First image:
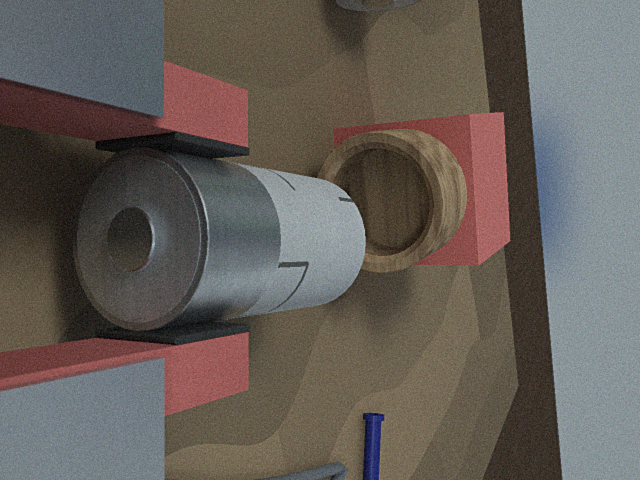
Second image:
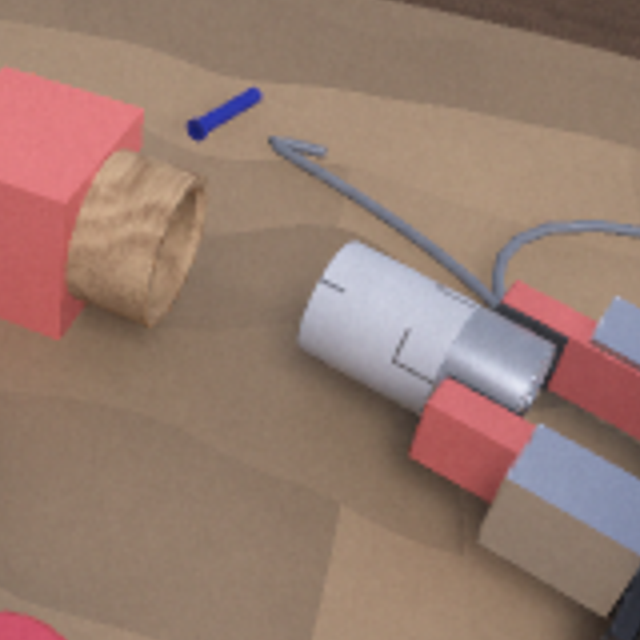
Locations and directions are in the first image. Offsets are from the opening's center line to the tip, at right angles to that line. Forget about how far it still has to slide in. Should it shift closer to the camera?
Yes
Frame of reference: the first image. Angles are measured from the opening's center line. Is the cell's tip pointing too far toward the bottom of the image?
Yes
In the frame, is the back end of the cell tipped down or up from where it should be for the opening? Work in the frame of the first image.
up
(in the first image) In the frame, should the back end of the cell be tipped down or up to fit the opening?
down
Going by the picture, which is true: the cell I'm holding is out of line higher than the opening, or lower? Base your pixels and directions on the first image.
lower
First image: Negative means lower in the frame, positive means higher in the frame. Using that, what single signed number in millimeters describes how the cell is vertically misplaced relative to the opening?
-3.9 mm
